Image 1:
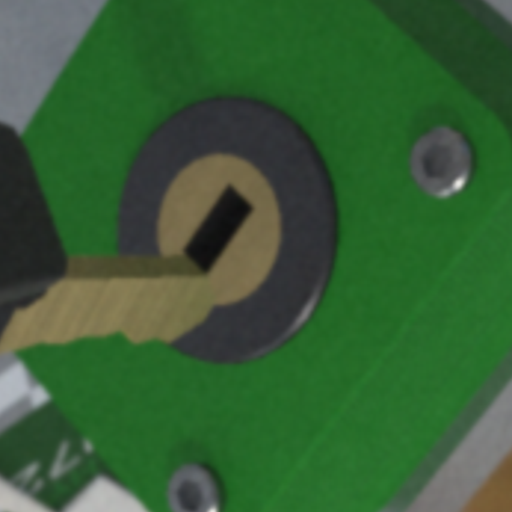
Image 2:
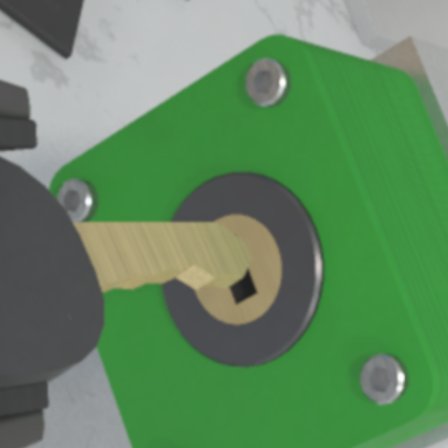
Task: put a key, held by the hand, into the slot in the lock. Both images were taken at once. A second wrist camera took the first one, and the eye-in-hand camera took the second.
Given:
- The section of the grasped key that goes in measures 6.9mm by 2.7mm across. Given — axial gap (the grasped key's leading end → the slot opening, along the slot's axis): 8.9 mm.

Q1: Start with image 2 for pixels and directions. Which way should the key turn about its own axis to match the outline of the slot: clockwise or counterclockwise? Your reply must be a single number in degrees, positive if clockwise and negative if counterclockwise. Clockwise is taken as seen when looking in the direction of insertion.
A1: +4
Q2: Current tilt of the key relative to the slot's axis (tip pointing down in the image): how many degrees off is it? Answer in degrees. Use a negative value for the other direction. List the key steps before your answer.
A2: Tip at (239, 256)
30 mm back along its center line: (20, 265)
If it were straight, that would be at (17, 257)
The difference has a component of 8.1 px down in the image
At about 11.87 px/mm, that's 8.1 / 11.87 = 0.7 mm
Its tail end leans asin(0.7 / 30) = 1° that way, so its tip points up in the image
Answer: -1
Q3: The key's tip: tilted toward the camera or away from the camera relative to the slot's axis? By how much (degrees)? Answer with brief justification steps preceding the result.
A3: If it were straight, the key would be seen about 37° from end-on
It's seen about 37° from end-on
Its tail end leans 37 - 37 = 0°
Answer: 0°
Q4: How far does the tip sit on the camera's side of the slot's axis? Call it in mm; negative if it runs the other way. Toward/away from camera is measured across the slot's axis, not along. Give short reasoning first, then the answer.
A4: Image 2: tip at (239, 256), slot at (235, 269)
Image 1: tip at (199, 299), slot at (217, 229)
Let g be the gap along the axis, d the offset away from image 2's camera, and s the offset downward in image 2
s ≈ -1.5 mm
In image 2 it looks -0.4 mm out along the axis: 0.61 g + 0.8 d + 0.01 s = -0.4
In image 1 it looks 5.6 mm across the axis (down is positive): -0.88 d + 0.48 s = 5.6
Solving: g = 8.8 mm, d = -7.2 mm
Answer: +7.2
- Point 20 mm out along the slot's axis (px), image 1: (67, 222)
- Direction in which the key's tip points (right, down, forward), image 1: [0.38, -0.02, 0.92]
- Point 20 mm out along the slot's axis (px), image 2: (112, 272)
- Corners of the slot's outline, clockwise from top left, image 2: (214, 246), (235, 233), (258, 293), (236, 305)
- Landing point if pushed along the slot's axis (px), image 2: (287, 256)
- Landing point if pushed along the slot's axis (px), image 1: (260, 298)
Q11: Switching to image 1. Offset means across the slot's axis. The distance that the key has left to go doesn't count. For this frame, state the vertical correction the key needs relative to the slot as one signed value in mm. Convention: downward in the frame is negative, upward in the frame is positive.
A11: +5.8 mm
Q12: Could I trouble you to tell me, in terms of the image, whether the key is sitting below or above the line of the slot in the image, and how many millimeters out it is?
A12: Below, 5.8 mm
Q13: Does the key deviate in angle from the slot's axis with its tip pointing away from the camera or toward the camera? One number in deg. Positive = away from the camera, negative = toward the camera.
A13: -1
